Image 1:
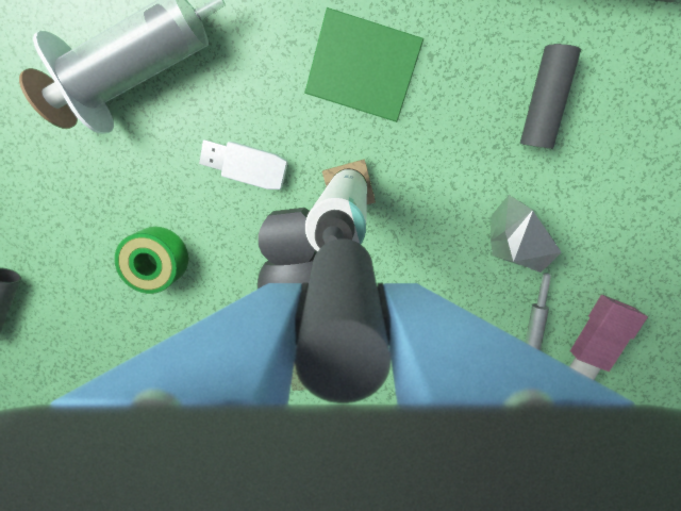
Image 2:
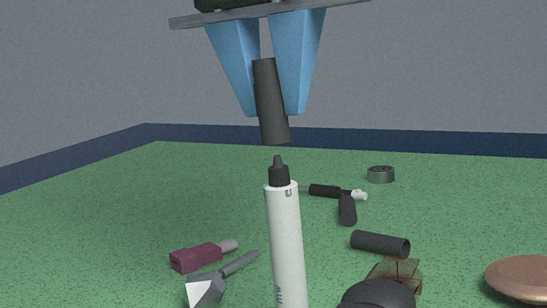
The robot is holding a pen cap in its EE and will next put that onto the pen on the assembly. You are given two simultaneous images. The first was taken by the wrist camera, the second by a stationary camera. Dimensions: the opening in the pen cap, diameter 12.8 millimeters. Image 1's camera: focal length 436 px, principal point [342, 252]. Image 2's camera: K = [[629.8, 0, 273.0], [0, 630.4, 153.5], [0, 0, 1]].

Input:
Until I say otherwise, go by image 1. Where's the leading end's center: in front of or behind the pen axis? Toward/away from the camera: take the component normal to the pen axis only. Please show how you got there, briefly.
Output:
Image 1: leading end at [342, 267], pen at [331, 241]
Image 2: leading end at [276, 142], pen at [276, 155]
Let g be the gap along the axis, d the offset away from image 1's camera, and s the offset to the right in image 1
s ≈ 4.3 mm
In image 1 it looks 5.1 mm out along the axis: 0.26 g + 0.96 d - 0.07 s = 5.1
In image 2 it looks 6.3 mm out along the axis: 0.97 g + 0.16 d + 0.18 s = 6.3
Solving: g = 5.0 mm, d = 4.3 mm
Final answer: behind
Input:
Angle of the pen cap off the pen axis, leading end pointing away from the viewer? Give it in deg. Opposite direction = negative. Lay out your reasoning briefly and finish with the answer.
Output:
Leading end at [342, 267]
30 mm back along its center line: [342, 326]
If it were straight, that would be at [333, 319]
The difference has a component of 4.8 px away from the viewer
At about 5.11 px/mm, that's 4.8 / 5.11 = 0.9 mm
Its tail end leans asin(0.9 / 30) = 2° that way, so its leading end points toward the viewer
Final answer: -2
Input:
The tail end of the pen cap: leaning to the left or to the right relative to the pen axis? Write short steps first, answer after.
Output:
Leading end at [342, 267]
30 mm back along its center line: [342, 326]
If it were straight, that would be at [333, 319]
The difference has a component of 10.8 px to the right
At about 5.58 px/mm, that's 10.8 / 5.58 = 1.9 mm
Its tail end leans asin(1.9 / 30) = 4° that way, so its leading end points to the left
Final answer: right
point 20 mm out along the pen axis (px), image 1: [323, 266]
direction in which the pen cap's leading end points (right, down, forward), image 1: [0.00, -0.32, 0.95]
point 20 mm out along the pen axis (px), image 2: [273, 115]
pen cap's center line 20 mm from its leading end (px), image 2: [271, 103]
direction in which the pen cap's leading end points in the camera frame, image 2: [0.12, 0.98, 0.17]
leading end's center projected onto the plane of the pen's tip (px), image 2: [277, 152]
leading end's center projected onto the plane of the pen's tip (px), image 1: [343, 261]
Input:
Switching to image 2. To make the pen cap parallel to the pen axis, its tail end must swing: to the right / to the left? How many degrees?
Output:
1° right
